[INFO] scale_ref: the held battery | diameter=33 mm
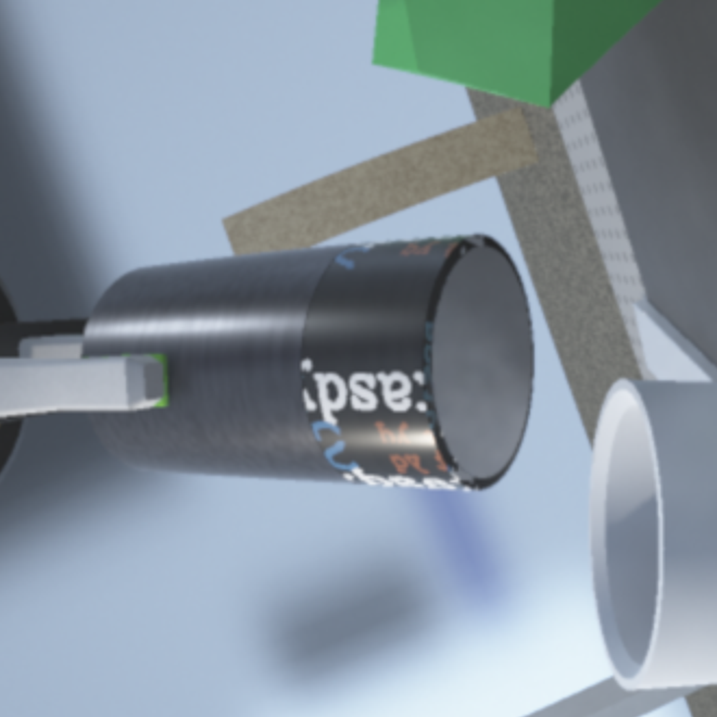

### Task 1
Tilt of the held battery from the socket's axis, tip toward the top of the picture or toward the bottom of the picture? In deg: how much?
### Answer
2 degrees down
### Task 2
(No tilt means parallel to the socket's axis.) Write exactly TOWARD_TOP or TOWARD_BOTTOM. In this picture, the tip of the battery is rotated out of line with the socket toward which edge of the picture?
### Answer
TOWARD_BOTTOM
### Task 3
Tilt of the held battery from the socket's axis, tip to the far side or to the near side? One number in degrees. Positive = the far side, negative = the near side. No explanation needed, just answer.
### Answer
-30
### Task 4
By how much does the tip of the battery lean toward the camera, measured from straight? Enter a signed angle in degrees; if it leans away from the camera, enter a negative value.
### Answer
30°
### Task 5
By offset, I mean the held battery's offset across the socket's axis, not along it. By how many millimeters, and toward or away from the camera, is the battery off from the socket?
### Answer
5 mm toward the camera.
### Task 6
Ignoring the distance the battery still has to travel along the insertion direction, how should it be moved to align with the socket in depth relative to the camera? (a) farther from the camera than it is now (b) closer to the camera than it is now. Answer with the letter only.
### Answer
a
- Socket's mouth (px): (619, 534)
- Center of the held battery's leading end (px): (487, 362)
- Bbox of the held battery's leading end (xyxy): [425, 234, 536, 490]
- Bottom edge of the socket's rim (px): (620, 661)
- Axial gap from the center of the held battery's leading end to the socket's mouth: 19 mm
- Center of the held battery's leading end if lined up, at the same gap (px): (484, 537)
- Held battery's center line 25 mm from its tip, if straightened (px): (293, 360)
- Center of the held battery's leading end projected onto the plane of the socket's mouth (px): (628, 365)
